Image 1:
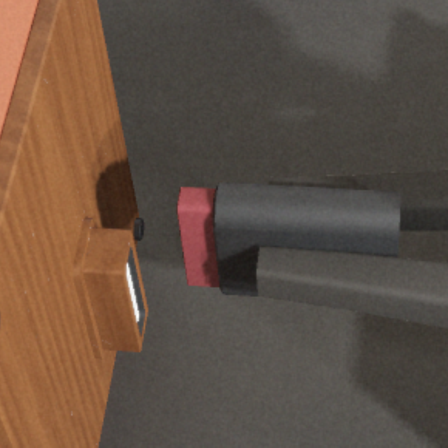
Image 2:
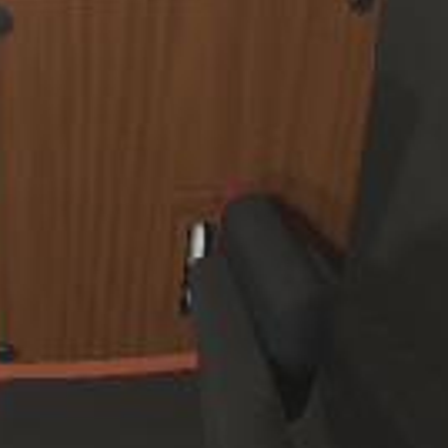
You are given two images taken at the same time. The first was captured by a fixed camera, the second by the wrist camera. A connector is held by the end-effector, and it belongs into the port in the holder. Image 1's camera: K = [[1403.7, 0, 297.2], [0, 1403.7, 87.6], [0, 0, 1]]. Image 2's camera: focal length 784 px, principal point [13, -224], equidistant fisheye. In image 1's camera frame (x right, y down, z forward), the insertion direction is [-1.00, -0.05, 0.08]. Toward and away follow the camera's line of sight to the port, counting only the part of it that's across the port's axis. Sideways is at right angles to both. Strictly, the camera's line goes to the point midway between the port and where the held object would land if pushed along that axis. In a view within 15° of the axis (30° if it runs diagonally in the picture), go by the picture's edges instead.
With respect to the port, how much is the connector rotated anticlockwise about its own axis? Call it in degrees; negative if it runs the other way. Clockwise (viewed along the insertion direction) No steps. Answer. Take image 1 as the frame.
-2
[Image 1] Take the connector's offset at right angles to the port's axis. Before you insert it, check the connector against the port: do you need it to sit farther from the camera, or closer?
Farther
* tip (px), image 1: [184, 237]
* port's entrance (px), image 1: [136, 292]
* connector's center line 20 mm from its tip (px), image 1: [279, 243]
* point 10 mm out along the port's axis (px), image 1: [181, 295]
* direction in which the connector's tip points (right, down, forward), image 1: [-1.00, -0.05, 0.08]
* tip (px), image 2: [229, 235]
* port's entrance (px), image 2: [197, 271]
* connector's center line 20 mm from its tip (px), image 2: [254, 288]
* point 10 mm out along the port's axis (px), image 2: [206, 295]
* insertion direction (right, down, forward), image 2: [0.00, -0.01, 1.00]
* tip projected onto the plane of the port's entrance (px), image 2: [216, 208]
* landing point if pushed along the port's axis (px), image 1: [128, 234]
